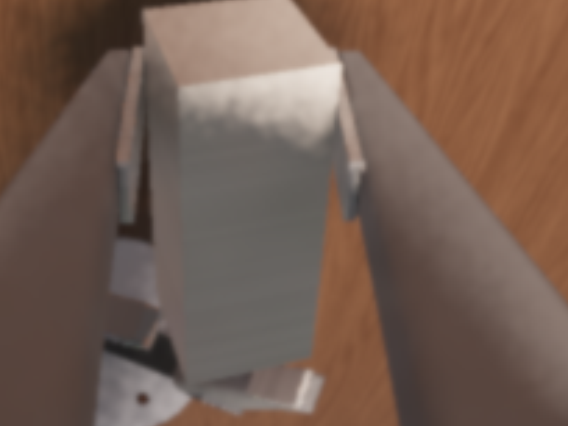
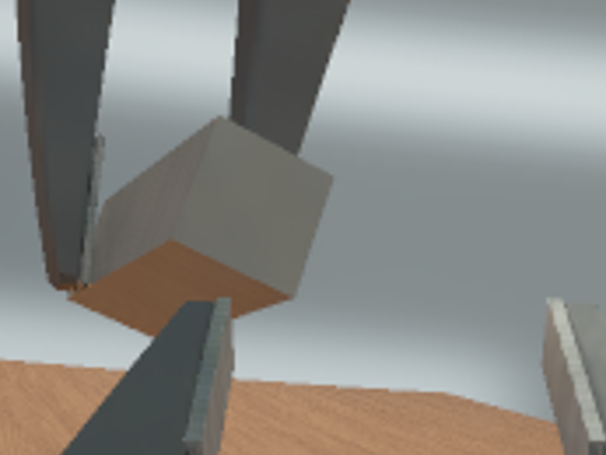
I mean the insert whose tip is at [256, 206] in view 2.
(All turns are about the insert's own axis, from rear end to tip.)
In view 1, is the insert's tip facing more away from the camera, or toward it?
Away
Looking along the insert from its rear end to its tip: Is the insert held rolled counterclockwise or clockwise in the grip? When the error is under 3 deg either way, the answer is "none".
Counterclockwise
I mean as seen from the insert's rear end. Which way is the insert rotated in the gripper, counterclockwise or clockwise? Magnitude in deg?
15 deg counterclockwise
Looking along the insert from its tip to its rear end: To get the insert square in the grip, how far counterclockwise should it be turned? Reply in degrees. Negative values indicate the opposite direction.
15
